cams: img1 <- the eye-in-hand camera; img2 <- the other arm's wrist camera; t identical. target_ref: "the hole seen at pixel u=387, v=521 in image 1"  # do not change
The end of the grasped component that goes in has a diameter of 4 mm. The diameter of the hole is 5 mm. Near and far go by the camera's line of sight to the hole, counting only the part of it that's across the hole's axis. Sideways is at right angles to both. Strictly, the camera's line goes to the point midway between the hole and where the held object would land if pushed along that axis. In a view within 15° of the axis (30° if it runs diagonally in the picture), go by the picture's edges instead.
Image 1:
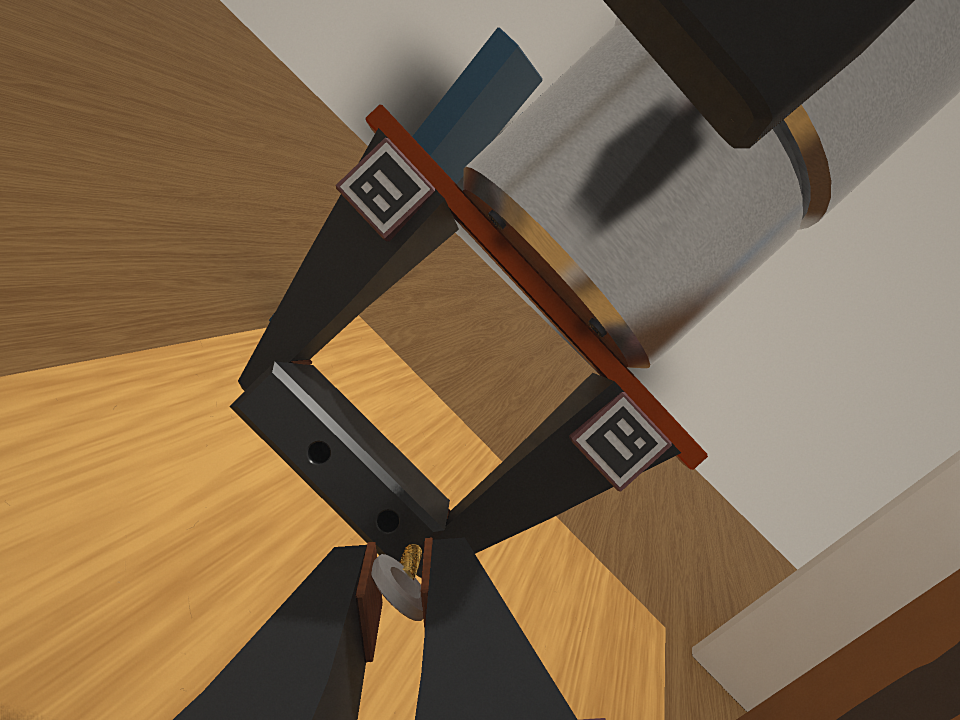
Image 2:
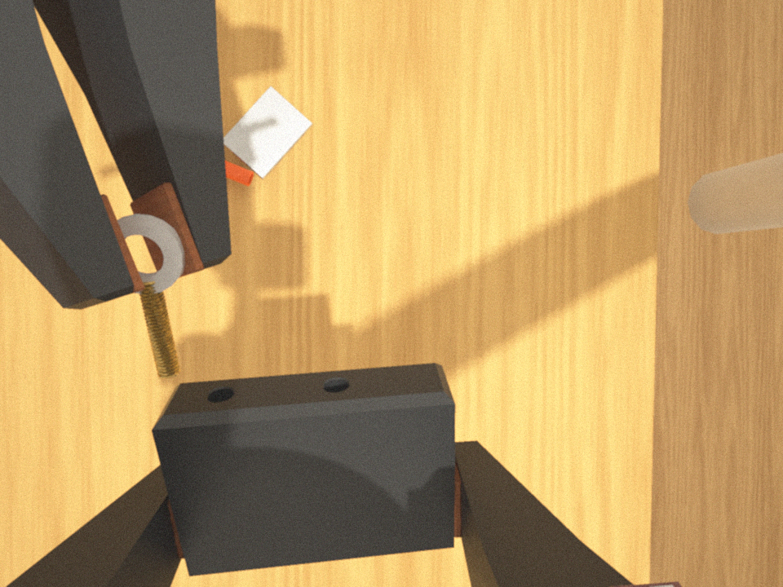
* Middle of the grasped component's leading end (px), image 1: (413, 552)
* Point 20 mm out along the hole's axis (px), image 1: (374, 544)
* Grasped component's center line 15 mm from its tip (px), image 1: (405, 573)
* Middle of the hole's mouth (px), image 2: (220, 394)
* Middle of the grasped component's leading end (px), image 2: (169, 373)
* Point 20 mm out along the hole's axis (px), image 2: (202, 297)
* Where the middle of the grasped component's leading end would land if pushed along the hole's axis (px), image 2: (175, 399)
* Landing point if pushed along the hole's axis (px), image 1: (415, 546)
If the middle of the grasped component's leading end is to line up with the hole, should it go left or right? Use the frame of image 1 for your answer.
Left
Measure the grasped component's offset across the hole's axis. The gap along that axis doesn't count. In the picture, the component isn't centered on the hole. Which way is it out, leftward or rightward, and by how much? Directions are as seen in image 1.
Rightward, 6.2 mm
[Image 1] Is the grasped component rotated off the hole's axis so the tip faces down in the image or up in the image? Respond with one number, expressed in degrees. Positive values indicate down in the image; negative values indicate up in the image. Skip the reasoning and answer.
0
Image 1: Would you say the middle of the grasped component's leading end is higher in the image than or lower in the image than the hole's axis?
Lower
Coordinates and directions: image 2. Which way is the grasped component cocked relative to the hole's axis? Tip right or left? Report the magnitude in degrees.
0 deg
